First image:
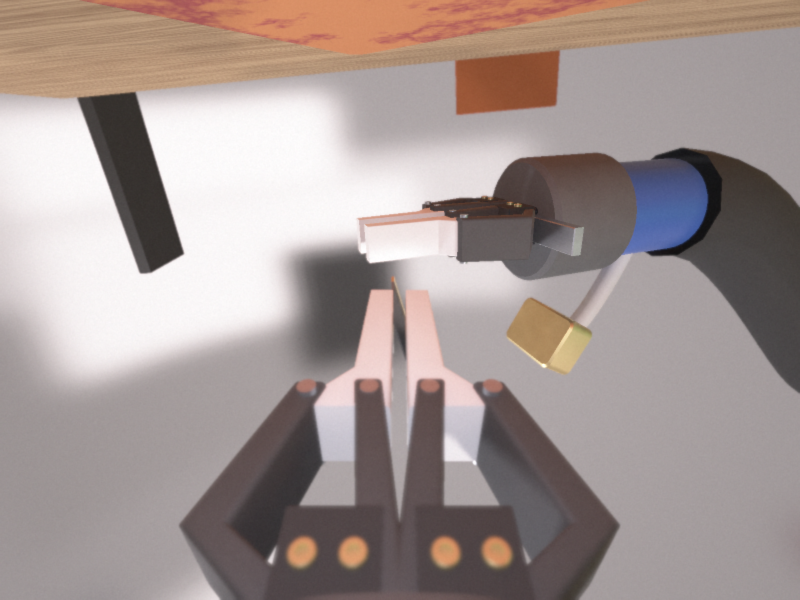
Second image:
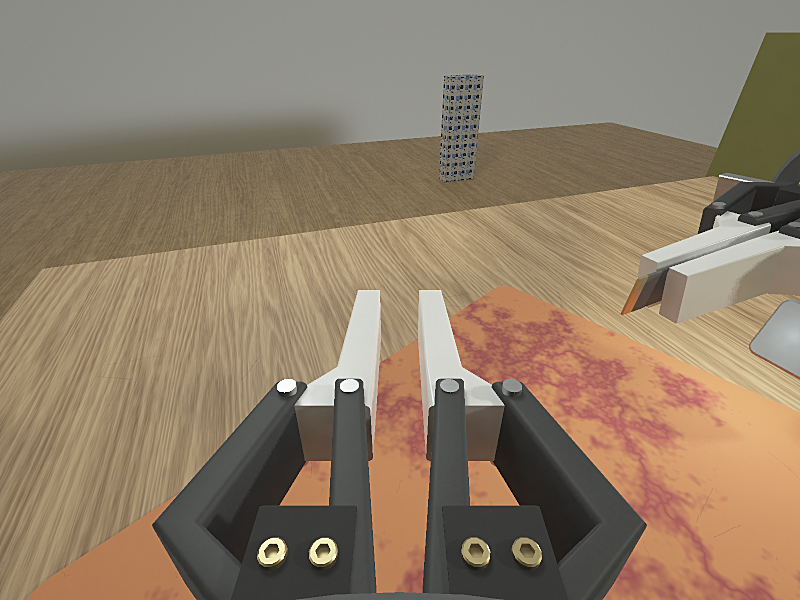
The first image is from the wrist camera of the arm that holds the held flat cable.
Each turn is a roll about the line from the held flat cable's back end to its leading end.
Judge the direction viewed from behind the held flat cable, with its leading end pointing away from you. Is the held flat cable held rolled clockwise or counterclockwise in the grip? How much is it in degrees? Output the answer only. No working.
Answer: counterclockwise, 15°
